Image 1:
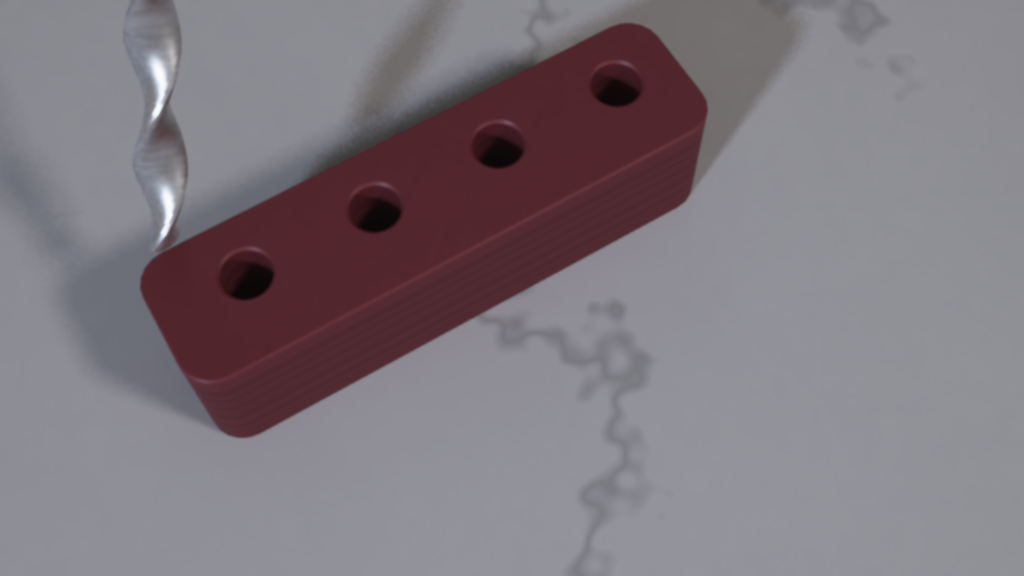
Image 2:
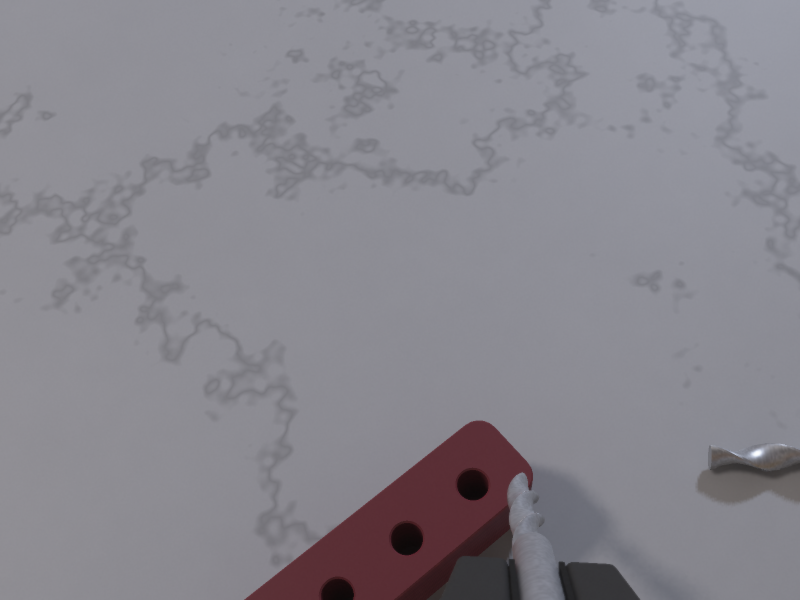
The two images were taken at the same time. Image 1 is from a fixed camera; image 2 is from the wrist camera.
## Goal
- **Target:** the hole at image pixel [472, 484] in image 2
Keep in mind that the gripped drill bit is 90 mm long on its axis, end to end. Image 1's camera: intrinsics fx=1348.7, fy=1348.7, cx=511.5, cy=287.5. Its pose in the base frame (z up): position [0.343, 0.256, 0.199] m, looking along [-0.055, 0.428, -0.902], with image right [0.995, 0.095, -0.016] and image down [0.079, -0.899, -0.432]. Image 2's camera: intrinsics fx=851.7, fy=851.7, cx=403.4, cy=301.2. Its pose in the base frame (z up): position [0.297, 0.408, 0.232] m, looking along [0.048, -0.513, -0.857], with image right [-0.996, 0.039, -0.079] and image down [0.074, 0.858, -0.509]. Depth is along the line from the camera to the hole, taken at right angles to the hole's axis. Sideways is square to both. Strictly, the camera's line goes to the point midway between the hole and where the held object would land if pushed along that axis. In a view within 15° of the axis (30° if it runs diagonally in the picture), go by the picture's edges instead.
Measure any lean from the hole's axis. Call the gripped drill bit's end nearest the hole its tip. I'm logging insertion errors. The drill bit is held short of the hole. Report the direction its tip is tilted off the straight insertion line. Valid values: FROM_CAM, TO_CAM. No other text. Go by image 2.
FROM_CAM

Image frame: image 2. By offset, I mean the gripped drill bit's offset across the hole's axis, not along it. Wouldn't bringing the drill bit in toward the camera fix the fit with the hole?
No
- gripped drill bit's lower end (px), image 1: (165, 239)
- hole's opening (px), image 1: (246, 273)
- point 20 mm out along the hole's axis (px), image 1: (216, 206)
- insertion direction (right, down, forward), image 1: [0.02, 0.43, 0.90]
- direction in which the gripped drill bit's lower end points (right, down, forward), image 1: [-0.09, 0.84, 0.54]
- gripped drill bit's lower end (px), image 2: (521, 487)
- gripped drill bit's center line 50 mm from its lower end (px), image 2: (532, 552)
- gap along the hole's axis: 0.35 cm
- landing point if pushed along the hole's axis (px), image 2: (520, 492)
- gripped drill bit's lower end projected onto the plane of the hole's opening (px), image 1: (170, 250)

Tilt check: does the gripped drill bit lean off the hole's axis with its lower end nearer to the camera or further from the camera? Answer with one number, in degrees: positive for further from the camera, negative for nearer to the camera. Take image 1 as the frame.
-26.0
